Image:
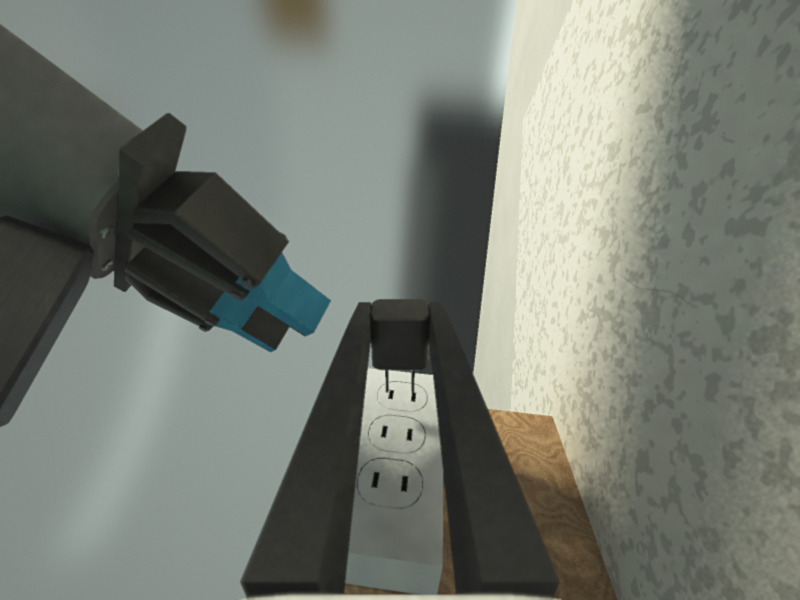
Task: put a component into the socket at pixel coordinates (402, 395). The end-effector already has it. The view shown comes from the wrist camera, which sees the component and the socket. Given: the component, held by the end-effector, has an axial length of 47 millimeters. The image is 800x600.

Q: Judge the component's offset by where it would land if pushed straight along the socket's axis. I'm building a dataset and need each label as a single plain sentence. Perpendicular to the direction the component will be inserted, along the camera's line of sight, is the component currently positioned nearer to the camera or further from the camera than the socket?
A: It is positioned nearer to the camera.
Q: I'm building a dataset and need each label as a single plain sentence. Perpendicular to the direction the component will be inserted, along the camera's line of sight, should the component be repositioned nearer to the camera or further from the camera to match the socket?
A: It should be repositioned further from the camera.
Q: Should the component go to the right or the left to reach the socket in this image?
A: The right
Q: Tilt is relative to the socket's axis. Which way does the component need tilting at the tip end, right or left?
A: Left
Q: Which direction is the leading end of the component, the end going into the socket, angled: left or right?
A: right
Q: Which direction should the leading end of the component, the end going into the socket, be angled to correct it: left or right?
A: left
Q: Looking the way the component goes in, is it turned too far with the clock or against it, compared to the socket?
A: Against it
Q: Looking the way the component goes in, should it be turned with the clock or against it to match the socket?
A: With it
